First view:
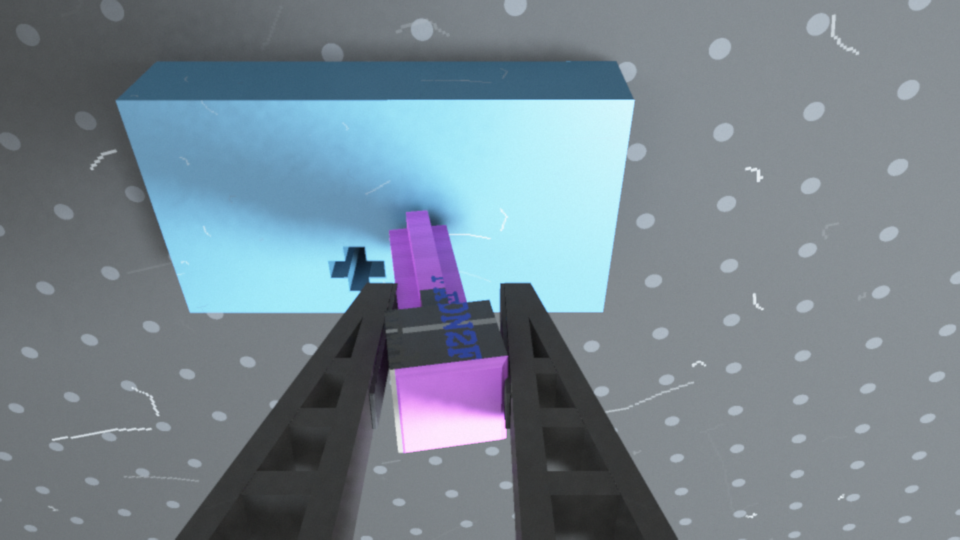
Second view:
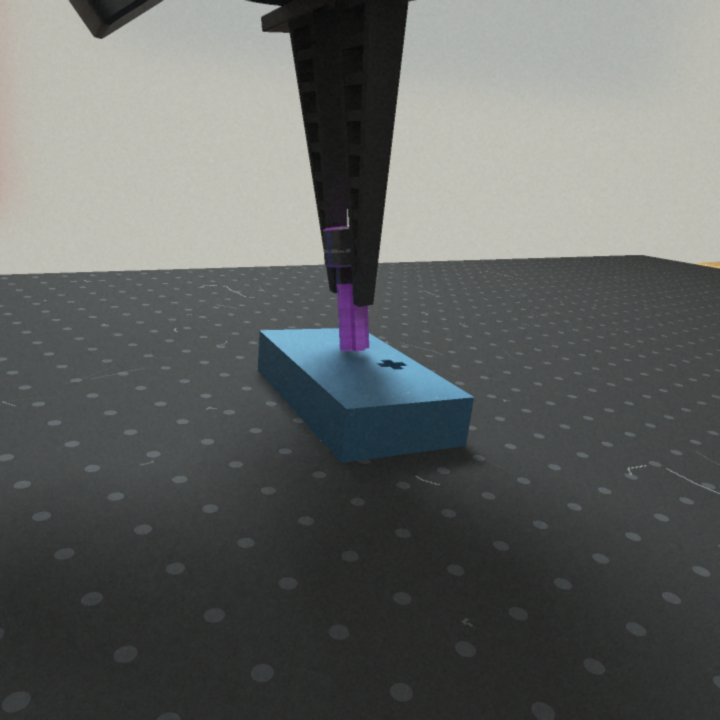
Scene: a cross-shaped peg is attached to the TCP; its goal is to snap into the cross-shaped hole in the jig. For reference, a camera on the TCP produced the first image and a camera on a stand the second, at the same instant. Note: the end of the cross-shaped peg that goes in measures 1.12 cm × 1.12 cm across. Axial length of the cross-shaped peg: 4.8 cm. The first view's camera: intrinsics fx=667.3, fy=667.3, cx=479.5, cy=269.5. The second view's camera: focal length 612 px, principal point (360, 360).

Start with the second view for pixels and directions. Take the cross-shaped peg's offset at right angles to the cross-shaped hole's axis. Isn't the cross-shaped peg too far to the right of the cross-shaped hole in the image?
No

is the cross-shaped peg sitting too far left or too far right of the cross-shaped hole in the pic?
too far left

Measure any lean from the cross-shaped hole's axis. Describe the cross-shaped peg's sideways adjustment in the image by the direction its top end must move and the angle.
Right, 8°

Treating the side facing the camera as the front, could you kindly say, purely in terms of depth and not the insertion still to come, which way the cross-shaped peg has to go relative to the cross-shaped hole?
Toward the front

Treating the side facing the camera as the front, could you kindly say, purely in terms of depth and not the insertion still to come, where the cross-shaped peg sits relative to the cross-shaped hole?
Behind it

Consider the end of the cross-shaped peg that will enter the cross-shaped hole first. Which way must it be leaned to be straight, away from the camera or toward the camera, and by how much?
Away from the camera, 7°
